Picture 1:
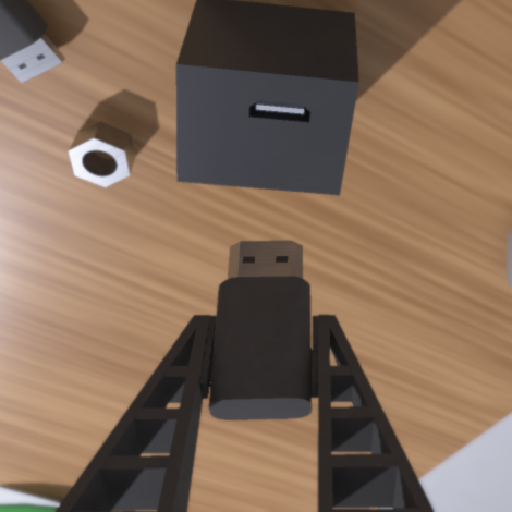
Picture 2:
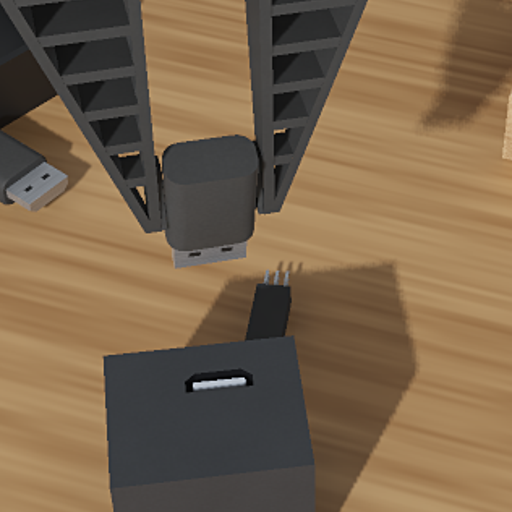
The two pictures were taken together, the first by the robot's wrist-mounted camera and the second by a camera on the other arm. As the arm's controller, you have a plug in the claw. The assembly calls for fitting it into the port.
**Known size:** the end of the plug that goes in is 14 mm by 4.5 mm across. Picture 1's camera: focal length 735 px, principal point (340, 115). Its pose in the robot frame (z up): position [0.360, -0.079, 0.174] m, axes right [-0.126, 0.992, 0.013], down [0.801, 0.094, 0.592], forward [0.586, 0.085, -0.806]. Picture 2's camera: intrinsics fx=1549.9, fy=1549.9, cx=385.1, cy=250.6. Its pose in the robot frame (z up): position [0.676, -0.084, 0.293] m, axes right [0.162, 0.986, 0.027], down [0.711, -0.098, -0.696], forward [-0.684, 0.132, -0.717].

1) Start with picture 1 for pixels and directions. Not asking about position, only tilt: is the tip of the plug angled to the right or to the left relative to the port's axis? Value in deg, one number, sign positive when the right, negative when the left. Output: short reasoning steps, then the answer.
Tip at (266, 246)
30 mm back along its center line: (261, 402)
If it were straight, that would be at (253, 384)
The difference has a component of 9.0 px to the right
At about 6.17 px/mm, that's 9.0 / 6.17 = 1.5 mm
Its back end leans asin(1.5 / 30) = 3° that way, so its tip points to the left
Answer: -3
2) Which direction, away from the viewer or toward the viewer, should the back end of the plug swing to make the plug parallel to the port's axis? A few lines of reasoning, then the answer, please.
If it were straight, the plug would be seen about 47° from end-on
It's seen about 58° from end-on
Its back end leans 58 - 47 = 11° away from the viewer, so its tip points toward the viewer
Answer: toward
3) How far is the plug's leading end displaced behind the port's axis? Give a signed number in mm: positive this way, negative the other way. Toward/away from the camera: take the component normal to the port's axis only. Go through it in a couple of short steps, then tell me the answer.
Picture 1: tip at (266, 246), port at (280, 111)
Picture 2: tip at (208, 254), port at (218, 380)
Let g be the gap along the axis, d the offset away from picture 1's camera, and s the offset to the right in picture 1
s ≈ -0.2 mm
In picture 1 it looks 26.1 mm out along the axis: 0.59 g + 0.81 d = 26.1
In picture 2 it looks 24.5 mm out along the axis: 0.64 g - 0.77 d + 0.02 s = 24.5
Solving: g = 41.1 mm, d = 2.3 mm
Answer: 2.3
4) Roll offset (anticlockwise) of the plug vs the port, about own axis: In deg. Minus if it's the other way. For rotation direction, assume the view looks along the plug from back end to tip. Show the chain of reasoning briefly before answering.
Across its tip, its midline runs from (230, 246) to (302, 245)
Matched to the port, that would run from (229, 244) to (302, 247)
So it's rolled about 6° anticlockwise
Answer: 6
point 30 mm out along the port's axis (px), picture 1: (272, 197)
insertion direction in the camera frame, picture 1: [-0.01, -0.59, 0.81]
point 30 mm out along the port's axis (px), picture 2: (211, 285)
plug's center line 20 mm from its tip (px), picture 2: (209, 195)
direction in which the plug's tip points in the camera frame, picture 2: [-0.11, 0.54, 0.83]
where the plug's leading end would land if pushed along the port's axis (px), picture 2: (218, 388)
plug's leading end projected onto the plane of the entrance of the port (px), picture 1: (278, 118)
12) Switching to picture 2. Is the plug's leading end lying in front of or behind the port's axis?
in front
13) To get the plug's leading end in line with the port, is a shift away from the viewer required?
yes
